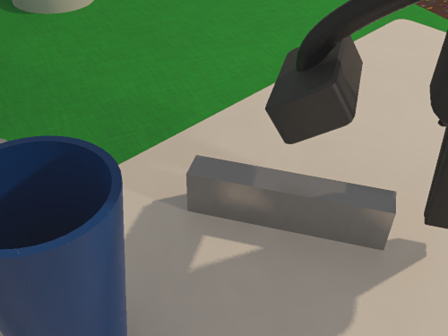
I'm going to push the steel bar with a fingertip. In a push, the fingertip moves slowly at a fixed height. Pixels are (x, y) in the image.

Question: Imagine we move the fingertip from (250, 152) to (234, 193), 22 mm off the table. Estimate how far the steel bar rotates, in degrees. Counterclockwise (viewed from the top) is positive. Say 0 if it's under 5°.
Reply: 23
